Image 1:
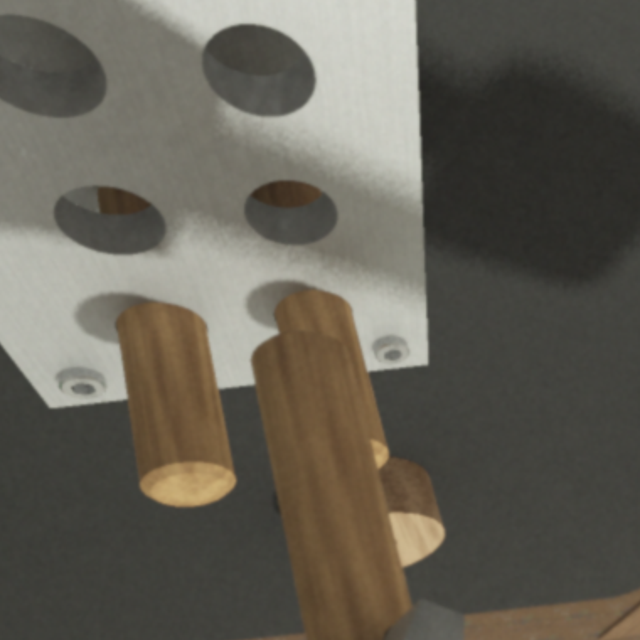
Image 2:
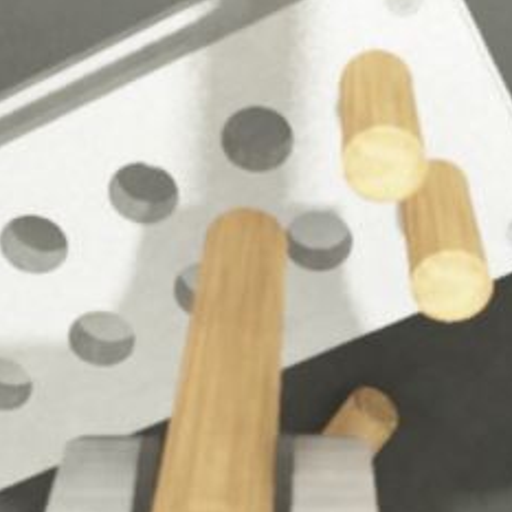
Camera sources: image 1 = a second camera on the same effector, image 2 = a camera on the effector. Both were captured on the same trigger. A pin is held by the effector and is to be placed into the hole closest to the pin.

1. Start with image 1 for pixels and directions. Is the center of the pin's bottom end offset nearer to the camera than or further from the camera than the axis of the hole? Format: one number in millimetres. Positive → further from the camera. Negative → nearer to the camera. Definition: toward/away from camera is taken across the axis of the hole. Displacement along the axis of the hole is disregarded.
-1.3
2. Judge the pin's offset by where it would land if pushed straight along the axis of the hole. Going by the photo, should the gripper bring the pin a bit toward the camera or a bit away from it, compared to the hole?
A bit away from the camera, 1.3 mm.
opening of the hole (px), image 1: (292, 214)
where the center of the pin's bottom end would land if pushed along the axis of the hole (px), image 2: (257, 158)
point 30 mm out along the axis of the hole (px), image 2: (239, 260)
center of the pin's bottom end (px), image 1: (300, 353)
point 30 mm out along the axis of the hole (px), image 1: (343, 425)
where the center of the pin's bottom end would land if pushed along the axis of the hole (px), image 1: (266, 206)
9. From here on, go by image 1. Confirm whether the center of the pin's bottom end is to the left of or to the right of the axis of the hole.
left
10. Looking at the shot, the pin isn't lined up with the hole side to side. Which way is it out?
Left
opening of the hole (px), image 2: (257, 139)
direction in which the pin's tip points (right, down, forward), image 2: [-0.02, -0.38, 0.93]
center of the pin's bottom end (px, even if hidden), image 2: (246, 239)
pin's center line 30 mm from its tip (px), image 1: (356, 604)
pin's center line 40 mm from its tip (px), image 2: (216, 491)
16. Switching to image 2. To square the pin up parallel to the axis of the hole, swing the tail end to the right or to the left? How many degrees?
left, 1°
